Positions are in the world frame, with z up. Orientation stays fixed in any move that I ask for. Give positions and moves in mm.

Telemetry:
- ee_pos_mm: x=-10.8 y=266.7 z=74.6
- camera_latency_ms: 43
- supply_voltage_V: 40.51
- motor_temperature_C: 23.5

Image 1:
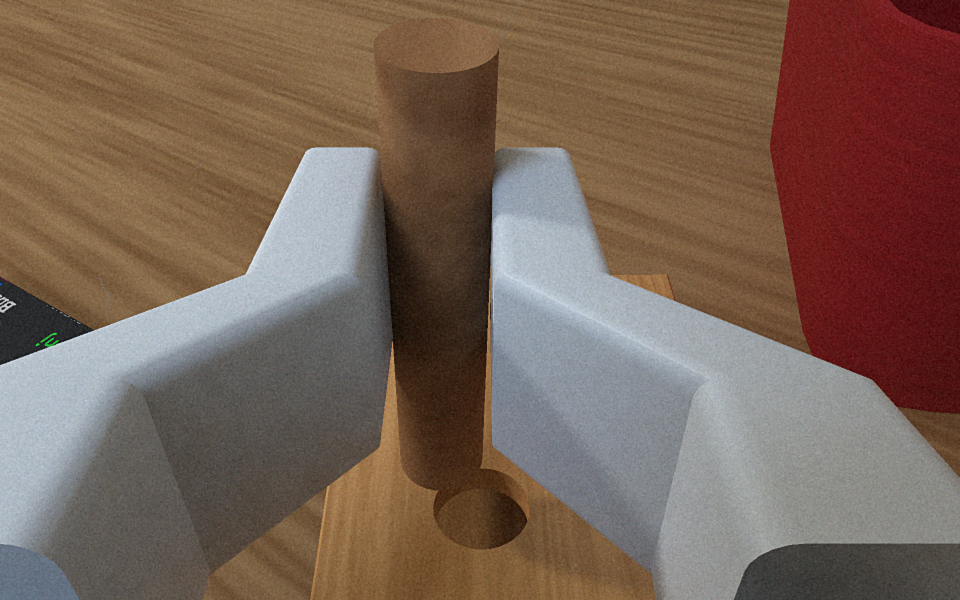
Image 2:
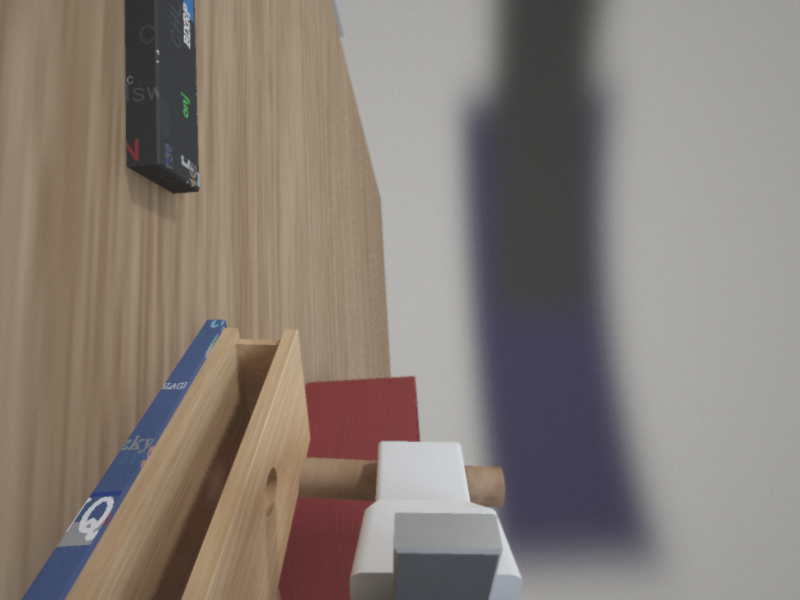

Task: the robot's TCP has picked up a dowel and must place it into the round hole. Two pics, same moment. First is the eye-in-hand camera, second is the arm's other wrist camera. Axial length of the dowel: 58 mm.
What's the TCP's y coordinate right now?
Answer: 266.7

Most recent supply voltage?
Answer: 40.51 V

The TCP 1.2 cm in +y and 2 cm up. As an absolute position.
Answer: x=-10.8 y=278.7 z=94.6
